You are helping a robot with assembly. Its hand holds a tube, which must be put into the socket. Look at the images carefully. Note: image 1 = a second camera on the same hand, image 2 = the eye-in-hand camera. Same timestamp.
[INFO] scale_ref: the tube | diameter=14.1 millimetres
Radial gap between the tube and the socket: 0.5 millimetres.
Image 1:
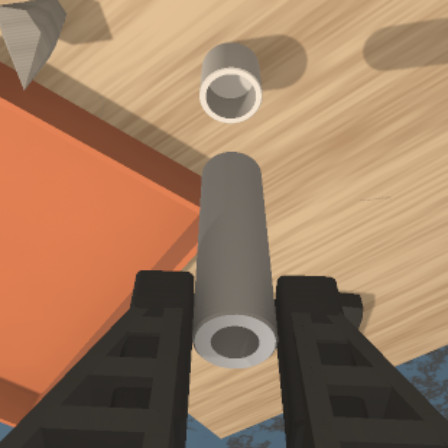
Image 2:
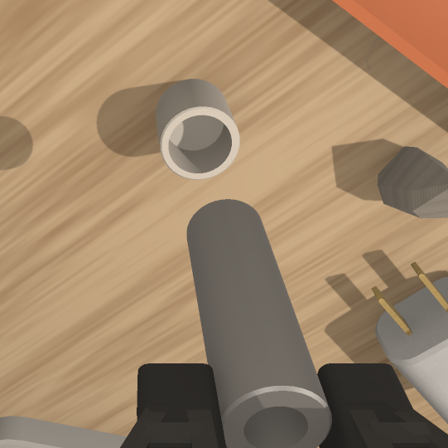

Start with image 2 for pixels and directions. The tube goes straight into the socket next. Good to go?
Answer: Yes. It's lined up and straight, so guide it straight in.
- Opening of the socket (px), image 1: (230, 96)
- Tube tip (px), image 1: (231, 176)
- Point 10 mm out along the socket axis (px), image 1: (231, 113)
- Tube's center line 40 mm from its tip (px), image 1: (234, 312)
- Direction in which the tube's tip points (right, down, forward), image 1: [0.03, -0.49, 0.87]
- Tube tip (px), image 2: (224, 232)
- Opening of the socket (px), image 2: (200, 145)
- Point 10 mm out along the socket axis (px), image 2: (205, 163)
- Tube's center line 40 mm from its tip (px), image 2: (266, 392)
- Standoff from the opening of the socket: 39.9 mm
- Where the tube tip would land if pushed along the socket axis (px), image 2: (200, 143)
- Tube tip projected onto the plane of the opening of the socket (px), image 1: (230, 98)
